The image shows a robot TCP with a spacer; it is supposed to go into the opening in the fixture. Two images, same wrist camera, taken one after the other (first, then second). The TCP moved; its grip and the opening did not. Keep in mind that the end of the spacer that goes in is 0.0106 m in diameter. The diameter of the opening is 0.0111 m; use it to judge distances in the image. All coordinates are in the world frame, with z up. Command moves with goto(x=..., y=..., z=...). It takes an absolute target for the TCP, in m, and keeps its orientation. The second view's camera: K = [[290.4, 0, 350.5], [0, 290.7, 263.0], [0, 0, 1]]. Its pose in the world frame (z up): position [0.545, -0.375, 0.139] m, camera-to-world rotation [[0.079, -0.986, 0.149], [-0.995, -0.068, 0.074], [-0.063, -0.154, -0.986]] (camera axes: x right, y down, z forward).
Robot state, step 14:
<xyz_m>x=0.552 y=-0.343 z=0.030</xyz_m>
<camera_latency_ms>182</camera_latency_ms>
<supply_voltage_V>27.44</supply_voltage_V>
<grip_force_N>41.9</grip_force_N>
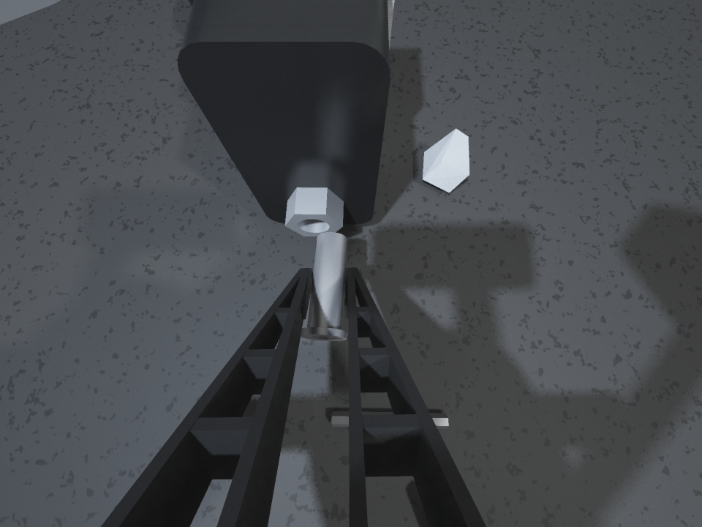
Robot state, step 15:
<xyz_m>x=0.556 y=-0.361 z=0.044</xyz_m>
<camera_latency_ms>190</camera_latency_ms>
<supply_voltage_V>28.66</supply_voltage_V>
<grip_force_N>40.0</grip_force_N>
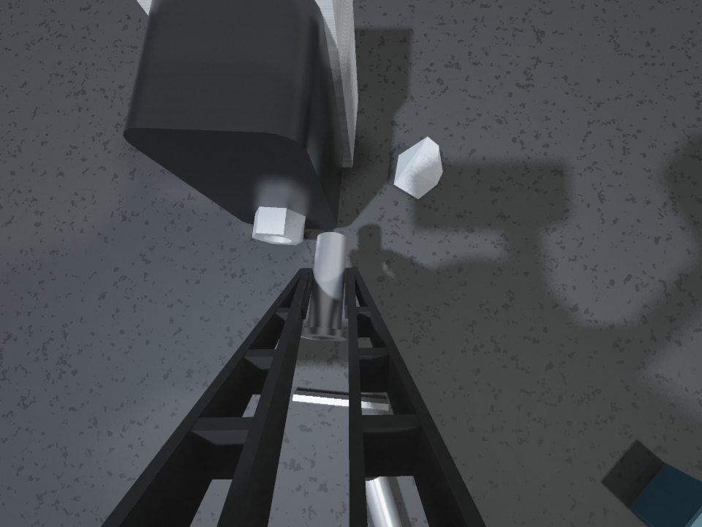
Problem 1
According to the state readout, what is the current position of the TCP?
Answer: x=0.556 y=-0.361 z=0.044
